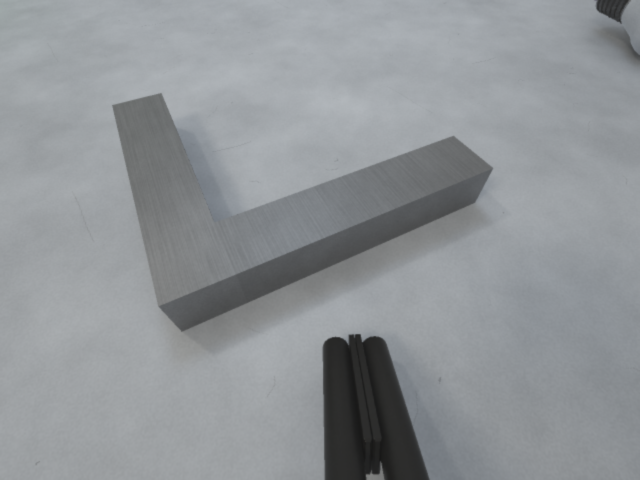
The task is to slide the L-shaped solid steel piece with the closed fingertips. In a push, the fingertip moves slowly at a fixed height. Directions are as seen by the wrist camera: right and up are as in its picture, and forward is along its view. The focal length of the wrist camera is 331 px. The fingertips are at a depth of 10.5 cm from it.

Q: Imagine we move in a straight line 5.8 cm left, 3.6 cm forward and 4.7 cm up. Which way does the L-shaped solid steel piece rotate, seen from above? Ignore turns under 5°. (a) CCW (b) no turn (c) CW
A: c

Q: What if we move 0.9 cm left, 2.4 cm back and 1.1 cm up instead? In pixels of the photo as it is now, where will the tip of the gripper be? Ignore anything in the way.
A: (326, 333)
